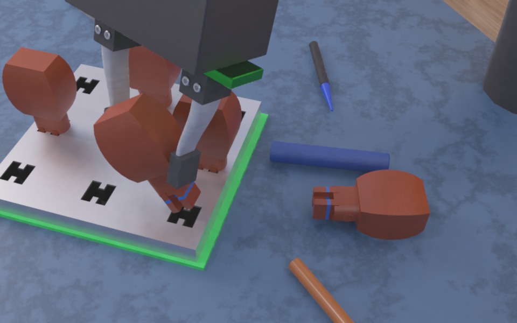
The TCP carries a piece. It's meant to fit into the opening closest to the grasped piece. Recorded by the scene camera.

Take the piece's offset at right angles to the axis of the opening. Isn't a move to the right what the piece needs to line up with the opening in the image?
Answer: No
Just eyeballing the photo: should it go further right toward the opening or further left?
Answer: It should go further left.
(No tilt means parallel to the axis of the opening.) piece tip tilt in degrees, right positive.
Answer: 27
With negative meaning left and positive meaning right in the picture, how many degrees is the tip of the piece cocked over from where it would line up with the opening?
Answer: 27°
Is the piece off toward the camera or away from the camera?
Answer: toward the camera
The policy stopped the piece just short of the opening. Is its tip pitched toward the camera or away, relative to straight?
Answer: Its tip is pitched toward the camera.
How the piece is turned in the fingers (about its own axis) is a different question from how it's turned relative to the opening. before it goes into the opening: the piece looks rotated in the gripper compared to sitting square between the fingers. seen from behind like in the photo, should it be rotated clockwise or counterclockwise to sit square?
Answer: clockwise
